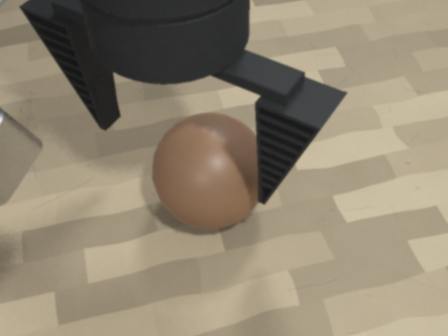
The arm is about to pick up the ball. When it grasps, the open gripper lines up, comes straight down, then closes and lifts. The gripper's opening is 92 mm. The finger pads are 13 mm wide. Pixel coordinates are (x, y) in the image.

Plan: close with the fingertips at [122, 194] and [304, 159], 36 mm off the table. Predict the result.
It's held firmly, and lifts cleanly.
